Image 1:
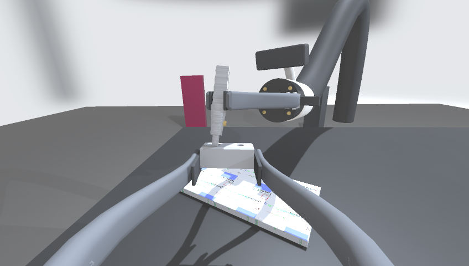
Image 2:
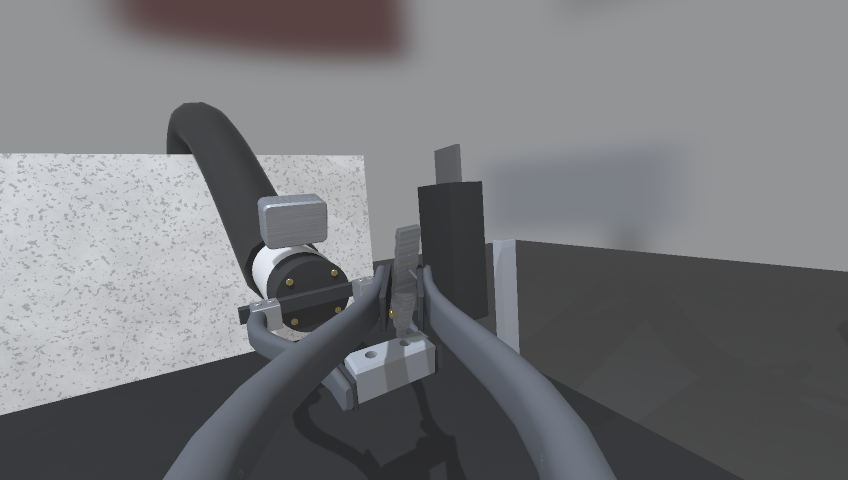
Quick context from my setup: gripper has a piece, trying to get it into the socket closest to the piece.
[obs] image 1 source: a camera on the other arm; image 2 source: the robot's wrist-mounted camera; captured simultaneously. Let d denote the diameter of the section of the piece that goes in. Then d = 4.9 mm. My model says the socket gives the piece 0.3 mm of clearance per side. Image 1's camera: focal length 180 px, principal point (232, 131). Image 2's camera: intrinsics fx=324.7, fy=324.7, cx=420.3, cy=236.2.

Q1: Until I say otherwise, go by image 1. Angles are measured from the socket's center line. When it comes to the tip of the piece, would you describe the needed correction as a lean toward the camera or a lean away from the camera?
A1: Away

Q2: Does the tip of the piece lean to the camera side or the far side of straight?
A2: It leans to the camera side, by 15.8°.

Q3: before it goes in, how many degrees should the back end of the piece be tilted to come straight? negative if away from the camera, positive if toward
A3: +15.8°

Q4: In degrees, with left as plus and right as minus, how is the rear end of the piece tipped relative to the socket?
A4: -6.5°

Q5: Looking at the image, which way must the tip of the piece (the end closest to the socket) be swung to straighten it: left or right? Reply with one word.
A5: right

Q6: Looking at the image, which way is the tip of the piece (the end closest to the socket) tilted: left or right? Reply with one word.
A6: left

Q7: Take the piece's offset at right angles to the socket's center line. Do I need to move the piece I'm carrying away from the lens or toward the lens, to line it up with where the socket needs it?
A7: I need to move it away from the lens.

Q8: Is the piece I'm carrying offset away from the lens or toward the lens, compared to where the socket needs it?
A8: It's offset toward the lens.

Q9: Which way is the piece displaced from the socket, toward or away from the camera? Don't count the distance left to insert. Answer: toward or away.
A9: toward

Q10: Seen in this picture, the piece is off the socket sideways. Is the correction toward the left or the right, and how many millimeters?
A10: Toward the right, 2 mm

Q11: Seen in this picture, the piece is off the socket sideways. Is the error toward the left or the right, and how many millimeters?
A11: Toward the left, 2 mm
